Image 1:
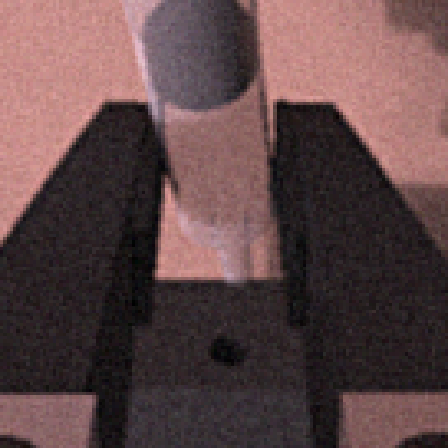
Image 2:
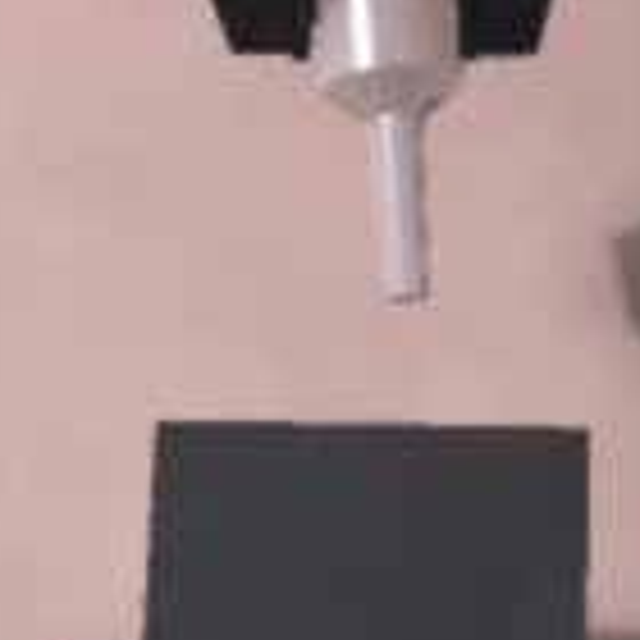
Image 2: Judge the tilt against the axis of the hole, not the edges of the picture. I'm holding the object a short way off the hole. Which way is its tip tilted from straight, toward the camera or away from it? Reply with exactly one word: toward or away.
away

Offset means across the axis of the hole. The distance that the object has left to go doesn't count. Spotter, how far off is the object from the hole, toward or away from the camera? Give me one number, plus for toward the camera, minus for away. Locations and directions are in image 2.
-2.7 mm

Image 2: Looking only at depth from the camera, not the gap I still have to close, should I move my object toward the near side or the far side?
Toward the near side.

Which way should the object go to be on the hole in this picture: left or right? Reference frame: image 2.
left

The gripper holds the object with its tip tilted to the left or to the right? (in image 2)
The tip is tilted to the right.

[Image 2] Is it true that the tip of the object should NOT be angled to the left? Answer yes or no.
no
